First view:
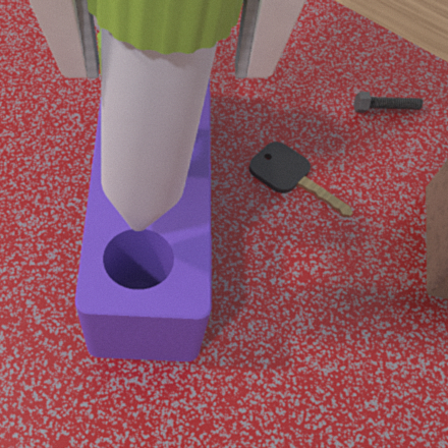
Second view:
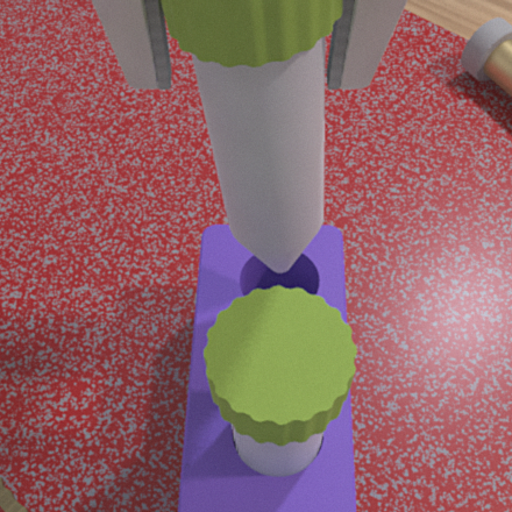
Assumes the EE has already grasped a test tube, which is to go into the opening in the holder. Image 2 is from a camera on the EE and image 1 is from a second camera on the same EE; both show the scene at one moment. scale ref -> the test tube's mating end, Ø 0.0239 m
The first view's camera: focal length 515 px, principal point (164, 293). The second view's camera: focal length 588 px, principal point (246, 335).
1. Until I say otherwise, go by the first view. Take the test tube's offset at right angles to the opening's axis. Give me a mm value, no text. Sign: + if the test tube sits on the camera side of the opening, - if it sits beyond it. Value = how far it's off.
-4
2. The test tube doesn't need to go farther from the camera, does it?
No, it doesn't.
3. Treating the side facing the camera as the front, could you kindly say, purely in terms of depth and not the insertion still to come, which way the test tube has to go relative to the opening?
Toward the front
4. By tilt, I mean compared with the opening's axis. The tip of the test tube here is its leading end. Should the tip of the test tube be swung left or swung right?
It should be swung right.
